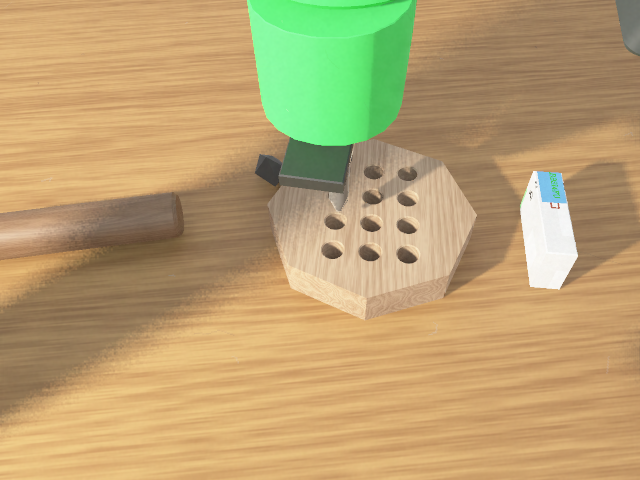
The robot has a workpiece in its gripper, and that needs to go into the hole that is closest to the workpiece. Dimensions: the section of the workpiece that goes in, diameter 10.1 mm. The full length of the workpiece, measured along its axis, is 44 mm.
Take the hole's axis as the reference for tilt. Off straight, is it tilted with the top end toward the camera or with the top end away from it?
Top away

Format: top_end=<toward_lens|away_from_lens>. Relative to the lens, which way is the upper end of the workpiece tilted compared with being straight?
top_end=away_from_lens

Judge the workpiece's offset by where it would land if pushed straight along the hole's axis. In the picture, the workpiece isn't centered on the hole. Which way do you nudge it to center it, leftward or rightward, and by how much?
Leftward, 1.8 mm

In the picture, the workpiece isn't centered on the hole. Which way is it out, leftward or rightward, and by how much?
Rightward, 1.8 mm

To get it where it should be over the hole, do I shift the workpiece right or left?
left
